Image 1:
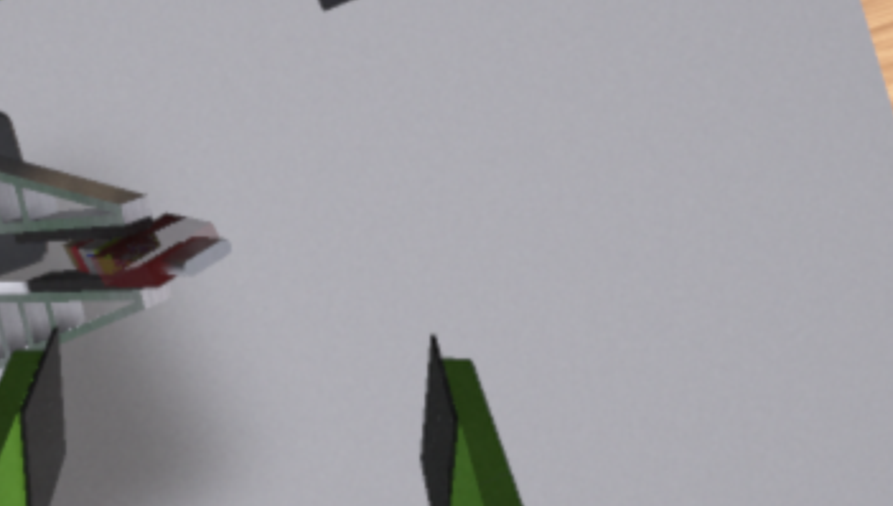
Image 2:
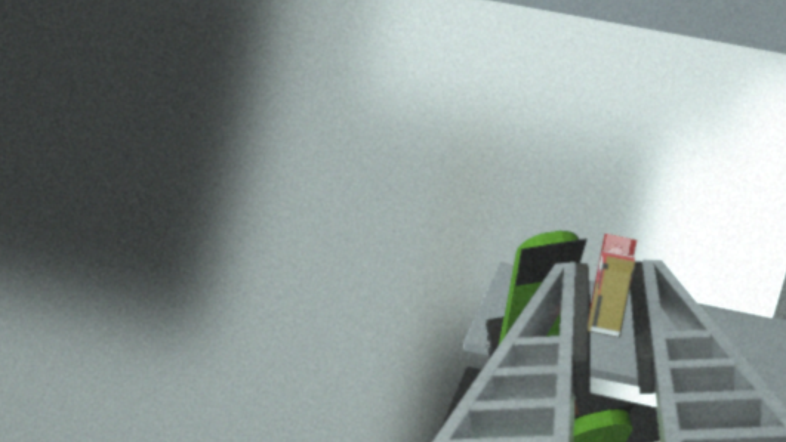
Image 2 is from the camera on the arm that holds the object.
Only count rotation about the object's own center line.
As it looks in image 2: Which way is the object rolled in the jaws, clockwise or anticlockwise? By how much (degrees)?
14° clockwise
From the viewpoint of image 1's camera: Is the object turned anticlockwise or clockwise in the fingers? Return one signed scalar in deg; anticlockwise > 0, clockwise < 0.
14
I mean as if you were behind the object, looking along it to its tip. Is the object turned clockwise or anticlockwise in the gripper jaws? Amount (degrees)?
14° clockwise
